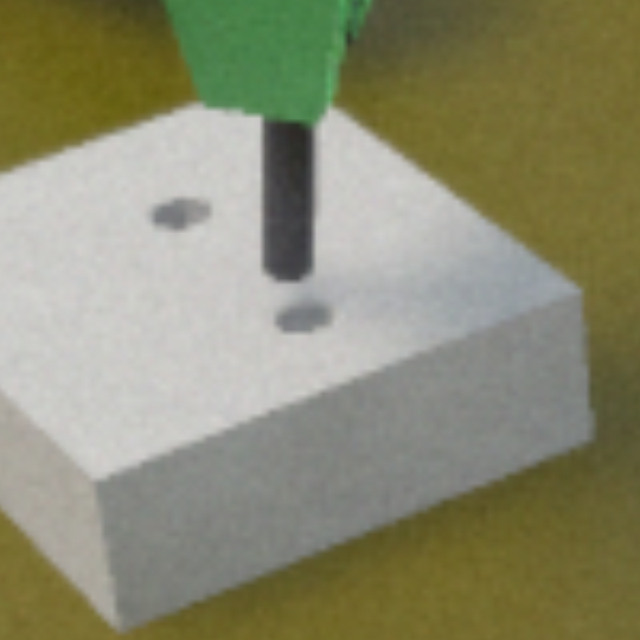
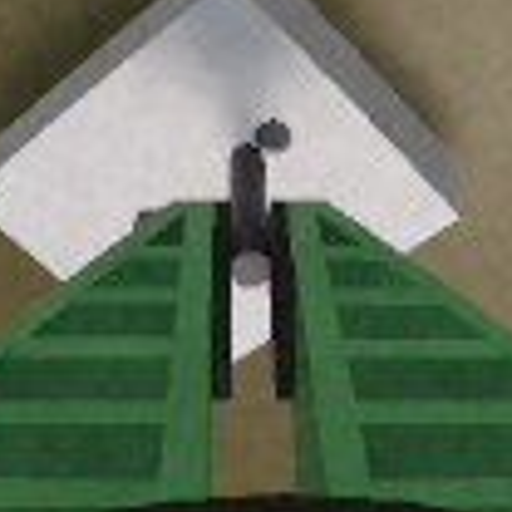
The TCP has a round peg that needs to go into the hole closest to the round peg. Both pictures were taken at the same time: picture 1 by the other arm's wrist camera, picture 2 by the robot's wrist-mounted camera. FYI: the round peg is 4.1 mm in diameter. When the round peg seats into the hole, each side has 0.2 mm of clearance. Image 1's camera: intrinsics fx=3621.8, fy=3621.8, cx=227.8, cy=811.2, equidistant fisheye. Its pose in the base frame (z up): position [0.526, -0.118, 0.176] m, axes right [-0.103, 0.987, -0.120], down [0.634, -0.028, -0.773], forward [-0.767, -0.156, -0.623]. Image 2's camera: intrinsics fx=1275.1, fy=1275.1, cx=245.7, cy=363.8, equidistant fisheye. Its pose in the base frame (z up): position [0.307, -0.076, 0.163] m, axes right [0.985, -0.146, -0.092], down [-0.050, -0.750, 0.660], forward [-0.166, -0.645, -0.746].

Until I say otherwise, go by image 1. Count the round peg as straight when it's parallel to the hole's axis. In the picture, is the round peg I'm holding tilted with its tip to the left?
Yes

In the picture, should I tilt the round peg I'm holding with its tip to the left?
No

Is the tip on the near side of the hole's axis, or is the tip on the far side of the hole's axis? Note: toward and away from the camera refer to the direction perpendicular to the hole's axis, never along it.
far side

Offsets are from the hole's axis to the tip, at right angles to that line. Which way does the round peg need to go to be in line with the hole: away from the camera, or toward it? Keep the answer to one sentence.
It needs to go toward the camera.

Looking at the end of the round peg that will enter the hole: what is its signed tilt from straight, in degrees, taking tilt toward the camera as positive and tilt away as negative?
-8°
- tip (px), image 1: (287, 265)
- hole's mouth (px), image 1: (303, 315)
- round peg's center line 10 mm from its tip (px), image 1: (289, 162)
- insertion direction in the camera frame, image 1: [0.12, 0.77, 0.62]
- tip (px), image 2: (247, 159)
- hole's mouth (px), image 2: (273, 136)
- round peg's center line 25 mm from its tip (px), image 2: (250, 256)
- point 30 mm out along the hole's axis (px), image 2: (251, 289)
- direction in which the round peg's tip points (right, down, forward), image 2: [-0.01, -0.54, 0.84]
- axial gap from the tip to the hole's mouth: 0.0028 m
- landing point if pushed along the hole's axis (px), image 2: (249, 147)
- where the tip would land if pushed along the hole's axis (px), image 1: (291, 295)

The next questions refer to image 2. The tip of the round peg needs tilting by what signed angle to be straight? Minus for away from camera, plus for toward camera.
+10°

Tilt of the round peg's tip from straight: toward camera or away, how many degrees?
Away, 10°
